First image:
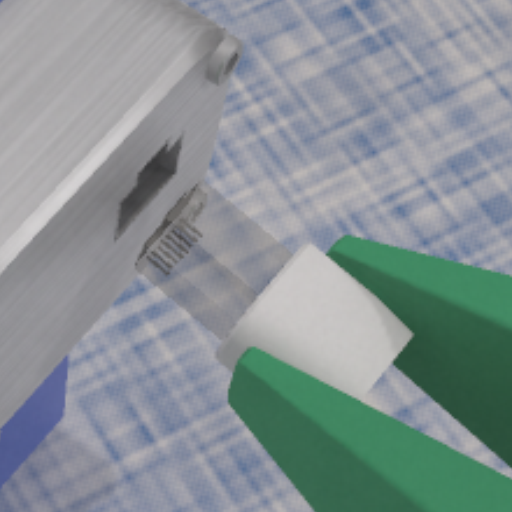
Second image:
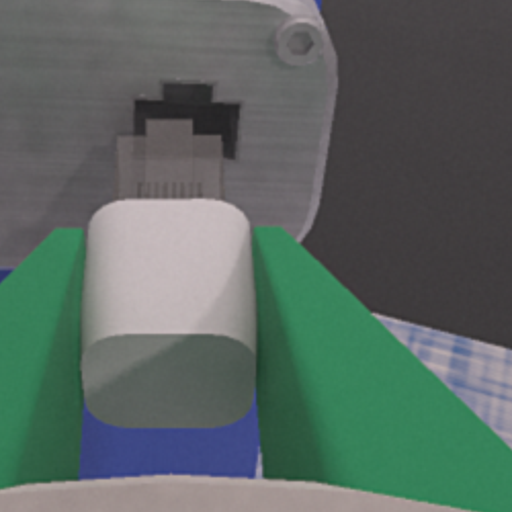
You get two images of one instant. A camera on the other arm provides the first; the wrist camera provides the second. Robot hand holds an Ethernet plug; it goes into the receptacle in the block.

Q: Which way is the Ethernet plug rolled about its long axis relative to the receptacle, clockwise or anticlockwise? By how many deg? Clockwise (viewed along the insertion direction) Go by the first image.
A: Anticlockwise, 3 degrees

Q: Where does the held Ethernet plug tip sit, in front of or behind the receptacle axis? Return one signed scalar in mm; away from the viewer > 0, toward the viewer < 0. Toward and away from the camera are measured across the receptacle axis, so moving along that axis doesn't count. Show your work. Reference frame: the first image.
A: The first image: leading end at [166, 223], receptacle at [148, 187]
The second image: leading end at [169, 157], receptacle at [185, 129]
Let g be the gap along the axis, d the offset away from the first image's camera, and s the offset downward in the first image
s ≈ 2.3 mm
In the first image it looks 4.3 mm out along the axis: 0.96 g + 0.3 d = 4.3
In the second image it looks 3.1 mm out along the axis: 0.44 g + 0.8 d + 0.41 s = 3.1
Solving: g = 4.4 mm, d = 0.3 mm
Answer: 0.3

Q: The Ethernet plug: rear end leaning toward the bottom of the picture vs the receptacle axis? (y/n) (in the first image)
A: Yes

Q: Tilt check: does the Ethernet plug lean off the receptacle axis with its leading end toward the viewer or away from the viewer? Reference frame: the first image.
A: Toward
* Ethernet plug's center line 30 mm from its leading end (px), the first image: [351, 375]
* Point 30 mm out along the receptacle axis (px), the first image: [346, 319]
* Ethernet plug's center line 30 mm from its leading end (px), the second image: [168, 363]
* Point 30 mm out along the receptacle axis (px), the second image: [192, 278]
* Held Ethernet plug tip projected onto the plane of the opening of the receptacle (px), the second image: [169, 140]
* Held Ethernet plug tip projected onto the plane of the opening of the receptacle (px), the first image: [138, 204]

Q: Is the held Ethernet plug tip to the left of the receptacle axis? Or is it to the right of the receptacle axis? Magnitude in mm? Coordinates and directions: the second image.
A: Left, 1.9 mm

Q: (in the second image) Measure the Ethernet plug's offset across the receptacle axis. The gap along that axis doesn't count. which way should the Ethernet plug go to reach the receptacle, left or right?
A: right
